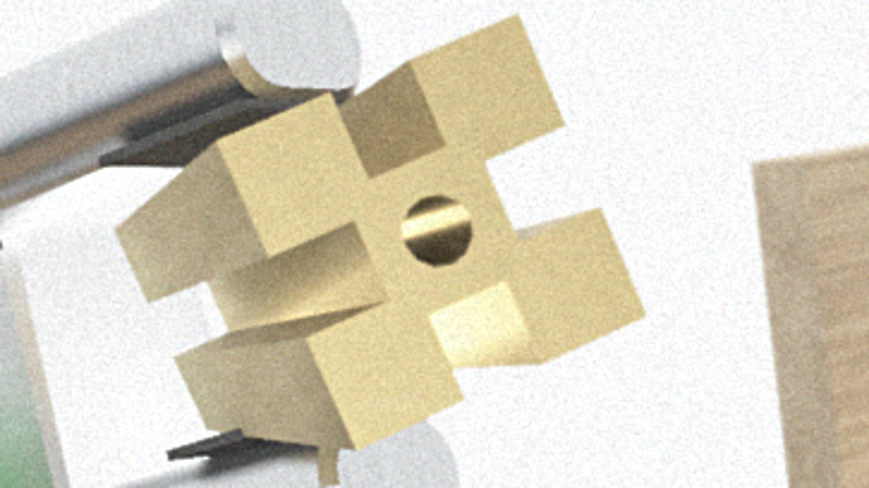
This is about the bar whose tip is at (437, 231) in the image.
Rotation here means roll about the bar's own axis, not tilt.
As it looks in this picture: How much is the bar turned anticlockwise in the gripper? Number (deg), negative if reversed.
13
